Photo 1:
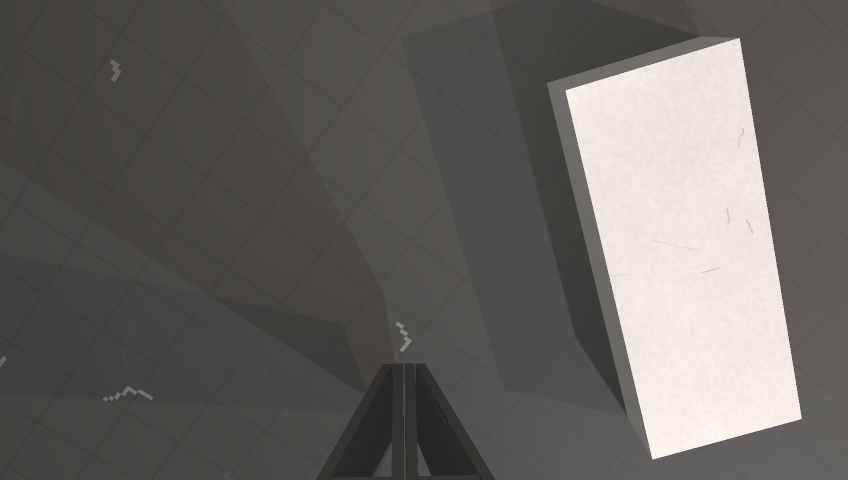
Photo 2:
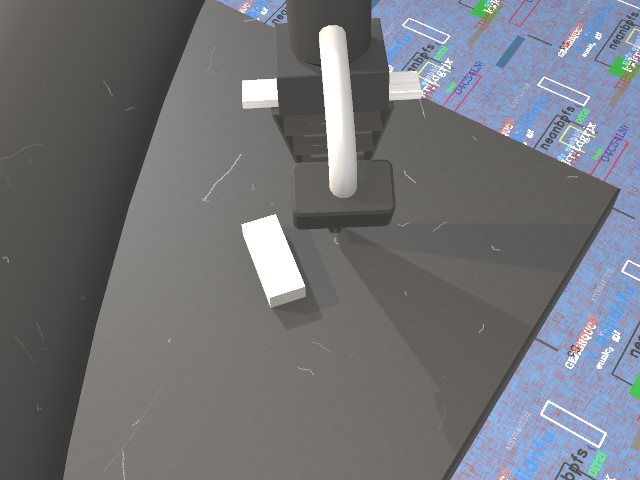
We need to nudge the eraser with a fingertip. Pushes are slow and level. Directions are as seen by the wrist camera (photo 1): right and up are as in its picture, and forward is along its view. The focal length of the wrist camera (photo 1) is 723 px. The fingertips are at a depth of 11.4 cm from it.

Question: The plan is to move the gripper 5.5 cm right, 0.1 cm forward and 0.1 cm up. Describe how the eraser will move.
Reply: It slides, and turns counterclockwise by about 35° (seen from above).

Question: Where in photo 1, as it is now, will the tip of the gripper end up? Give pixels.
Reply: (748, 392)

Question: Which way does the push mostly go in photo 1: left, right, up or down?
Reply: right

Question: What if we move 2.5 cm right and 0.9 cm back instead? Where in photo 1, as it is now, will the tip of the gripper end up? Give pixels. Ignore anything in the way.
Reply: (578, 415)

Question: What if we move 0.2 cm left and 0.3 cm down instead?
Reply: (393, 423)

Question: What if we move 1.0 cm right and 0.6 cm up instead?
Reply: (470, 360)
